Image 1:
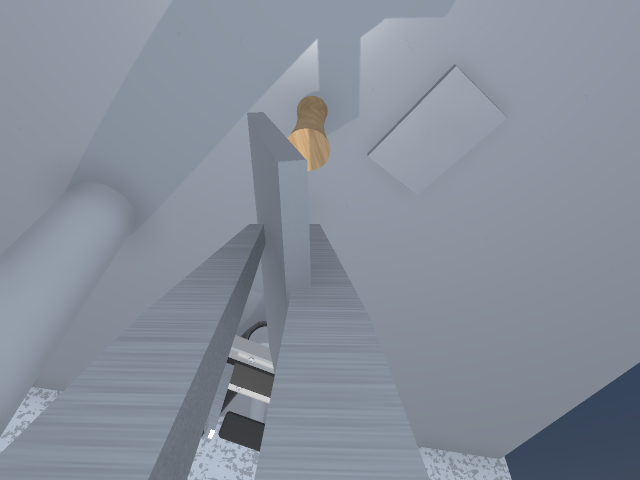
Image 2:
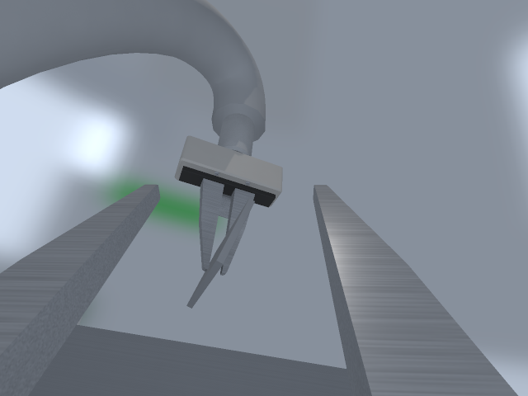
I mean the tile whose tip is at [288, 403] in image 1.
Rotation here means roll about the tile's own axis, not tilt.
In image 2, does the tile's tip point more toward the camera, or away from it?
toward
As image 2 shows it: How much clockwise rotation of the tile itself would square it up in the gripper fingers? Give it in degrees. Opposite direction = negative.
-17
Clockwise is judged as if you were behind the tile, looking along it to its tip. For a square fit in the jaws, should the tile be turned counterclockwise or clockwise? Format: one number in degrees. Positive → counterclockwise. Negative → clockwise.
-17
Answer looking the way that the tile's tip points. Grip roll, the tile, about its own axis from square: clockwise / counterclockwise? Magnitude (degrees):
17° counterclockwise
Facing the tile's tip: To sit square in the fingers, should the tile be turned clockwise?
no
